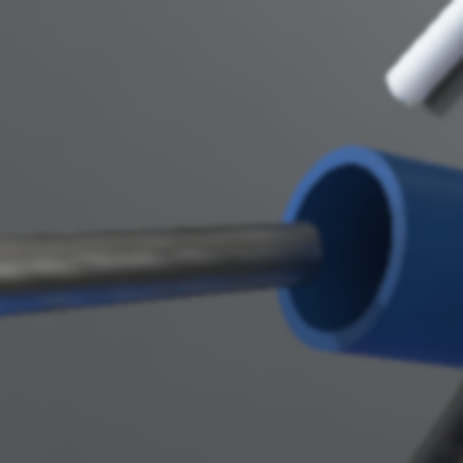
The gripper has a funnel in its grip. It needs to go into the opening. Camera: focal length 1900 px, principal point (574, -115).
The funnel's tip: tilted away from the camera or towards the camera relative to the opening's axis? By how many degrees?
5.6° towards
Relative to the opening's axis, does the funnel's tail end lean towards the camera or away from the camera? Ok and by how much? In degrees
5.6° away
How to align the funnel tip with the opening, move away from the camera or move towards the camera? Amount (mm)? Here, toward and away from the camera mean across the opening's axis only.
3 mm towards
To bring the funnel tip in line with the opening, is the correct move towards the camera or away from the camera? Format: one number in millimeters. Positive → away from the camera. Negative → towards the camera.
-3
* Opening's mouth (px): (338, 247)
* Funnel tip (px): (305, 253)
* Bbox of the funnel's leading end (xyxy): [289, 221, 321, 285]
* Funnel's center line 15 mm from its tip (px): (139, 265)
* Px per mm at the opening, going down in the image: 12.4
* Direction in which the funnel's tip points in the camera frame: [0.78, 0.06, 0.62]
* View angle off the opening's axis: 52.1°
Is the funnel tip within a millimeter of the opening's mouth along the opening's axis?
Yes
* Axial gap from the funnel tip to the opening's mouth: 1 mm
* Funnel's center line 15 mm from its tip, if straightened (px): (153, 227)
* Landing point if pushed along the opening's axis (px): (314, 255)
